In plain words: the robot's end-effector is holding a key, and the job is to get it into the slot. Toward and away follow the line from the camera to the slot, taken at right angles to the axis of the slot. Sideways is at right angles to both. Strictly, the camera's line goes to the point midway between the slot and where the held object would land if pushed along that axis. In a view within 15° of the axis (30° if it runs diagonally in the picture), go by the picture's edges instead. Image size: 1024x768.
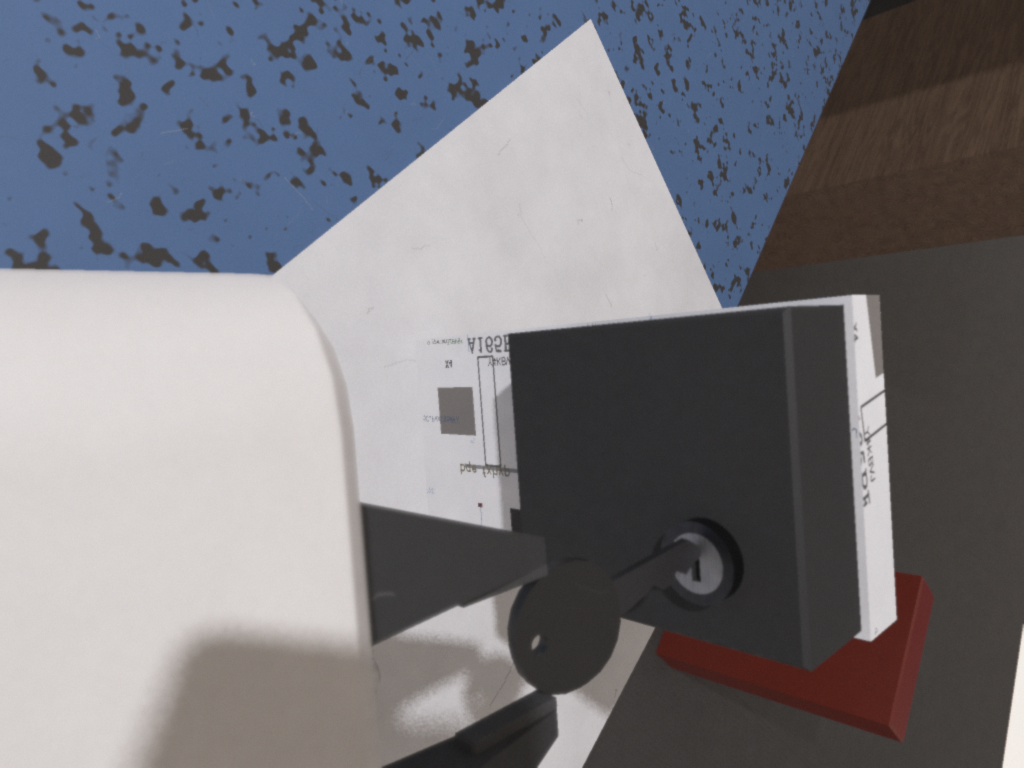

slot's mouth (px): [695, 563]
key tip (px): [696, 550]
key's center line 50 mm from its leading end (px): [523, 649]
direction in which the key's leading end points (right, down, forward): [0.81, -0.26, 0.53]
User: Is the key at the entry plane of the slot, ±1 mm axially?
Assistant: yes
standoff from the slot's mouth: 0.6 mm
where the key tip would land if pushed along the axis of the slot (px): [698, 549]
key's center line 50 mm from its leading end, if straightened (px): [547, 616]
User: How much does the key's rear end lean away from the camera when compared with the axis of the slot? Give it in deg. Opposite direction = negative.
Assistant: +14
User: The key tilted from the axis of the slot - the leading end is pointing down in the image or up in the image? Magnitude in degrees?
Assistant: up, 4°
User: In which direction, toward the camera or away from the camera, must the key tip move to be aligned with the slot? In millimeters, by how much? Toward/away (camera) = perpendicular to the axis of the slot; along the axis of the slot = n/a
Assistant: away, 2.4 mm
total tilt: 15°
